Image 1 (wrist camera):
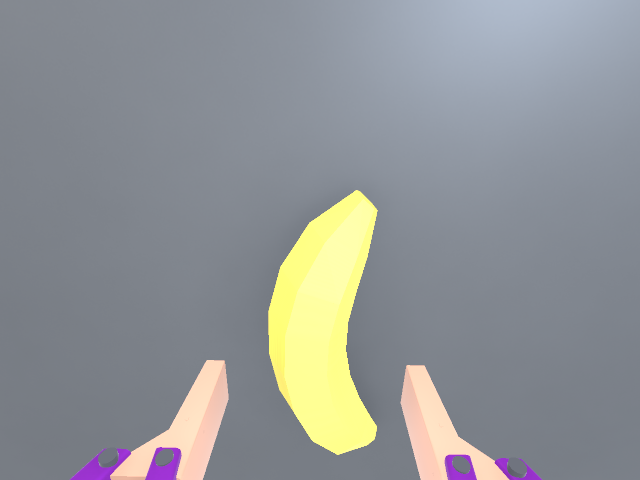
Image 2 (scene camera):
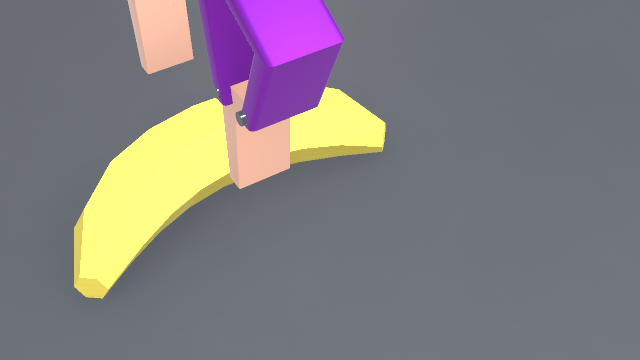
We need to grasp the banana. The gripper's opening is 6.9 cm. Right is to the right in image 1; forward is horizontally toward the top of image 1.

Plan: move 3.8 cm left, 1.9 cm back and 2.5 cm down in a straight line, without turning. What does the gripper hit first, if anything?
The banana
